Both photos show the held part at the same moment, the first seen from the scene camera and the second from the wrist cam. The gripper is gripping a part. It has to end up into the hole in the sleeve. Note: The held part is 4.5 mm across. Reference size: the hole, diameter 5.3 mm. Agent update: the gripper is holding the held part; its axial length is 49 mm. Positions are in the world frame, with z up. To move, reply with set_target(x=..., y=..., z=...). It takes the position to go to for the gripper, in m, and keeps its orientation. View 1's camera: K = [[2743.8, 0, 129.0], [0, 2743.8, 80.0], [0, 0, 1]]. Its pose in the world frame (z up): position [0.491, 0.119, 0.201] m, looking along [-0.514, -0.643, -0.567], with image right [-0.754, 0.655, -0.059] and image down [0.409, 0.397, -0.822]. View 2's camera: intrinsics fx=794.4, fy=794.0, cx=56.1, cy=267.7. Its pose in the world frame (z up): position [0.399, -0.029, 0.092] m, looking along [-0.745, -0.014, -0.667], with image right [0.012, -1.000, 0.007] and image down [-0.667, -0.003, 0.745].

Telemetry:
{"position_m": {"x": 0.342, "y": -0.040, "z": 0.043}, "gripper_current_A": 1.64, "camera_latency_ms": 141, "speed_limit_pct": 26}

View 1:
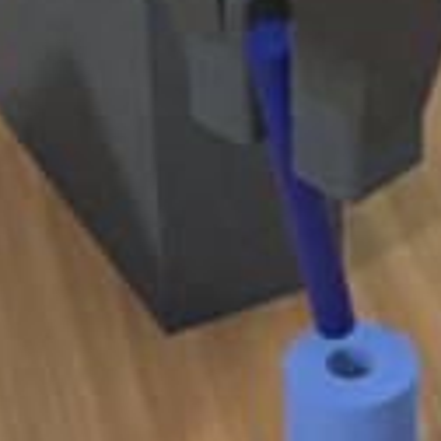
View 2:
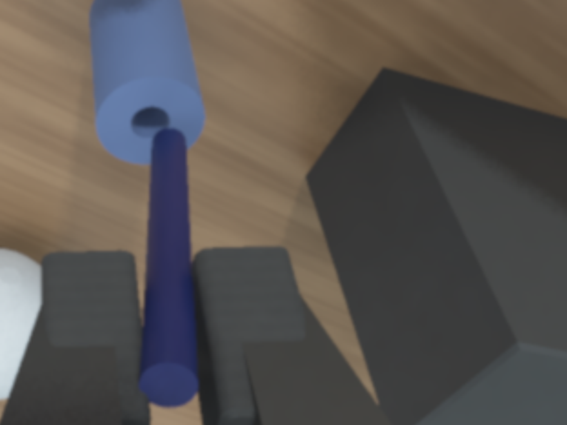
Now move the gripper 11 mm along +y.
set_target(x=0.342, y=-0.029, z=0.043)
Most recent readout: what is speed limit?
26%
